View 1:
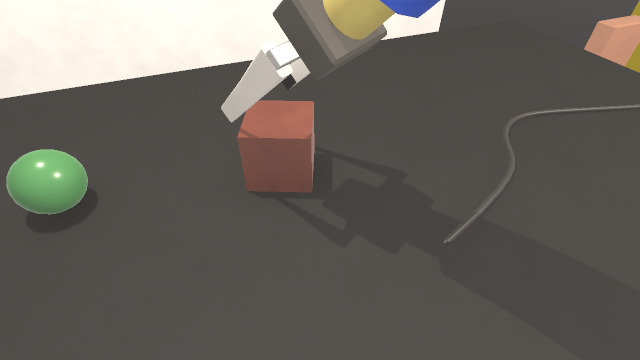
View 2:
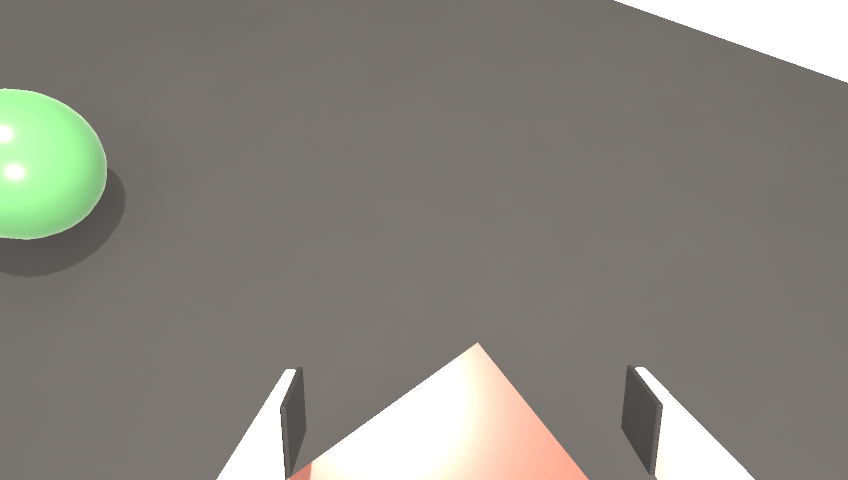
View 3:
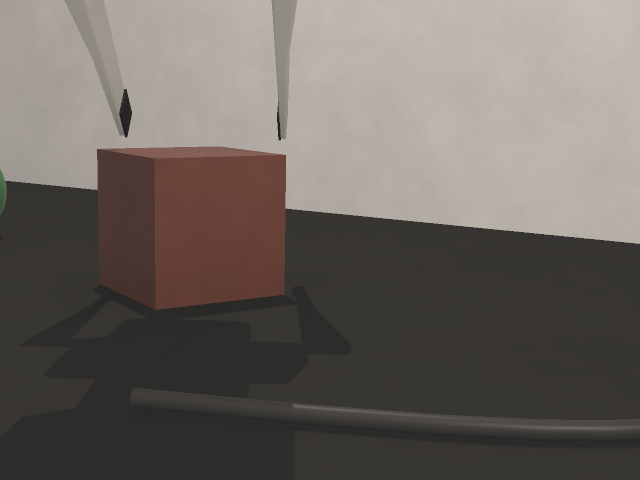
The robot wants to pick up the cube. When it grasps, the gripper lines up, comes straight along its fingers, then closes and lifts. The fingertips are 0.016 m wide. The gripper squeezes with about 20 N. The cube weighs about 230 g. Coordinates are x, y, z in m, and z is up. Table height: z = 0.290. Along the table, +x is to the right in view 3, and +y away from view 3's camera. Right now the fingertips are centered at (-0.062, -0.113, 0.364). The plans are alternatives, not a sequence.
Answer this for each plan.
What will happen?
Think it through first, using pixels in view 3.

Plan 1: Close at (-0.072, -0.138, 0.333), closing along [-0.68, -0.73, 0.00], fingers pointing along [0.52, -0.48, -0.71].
Open fingertips: (110, 201) and (234, 190)
Their height above the table: 0.043 m
Way in: a finger hits the cube at (209, 147).
Answer: A finger hits the cube on the way in.

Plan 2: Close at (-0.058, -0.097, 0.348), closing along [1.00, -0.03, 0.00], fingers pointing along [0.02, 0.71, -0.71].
Open fingertips: (144, 155) and (289, 158)
Their height above the table: 0.058 m
Way in: clear.
The fingers overlap it by 0.016 m from their tips.
They meet a corner or a slope.
That's too steep for friction to hold.
Answer: It slips out as the fingers close.
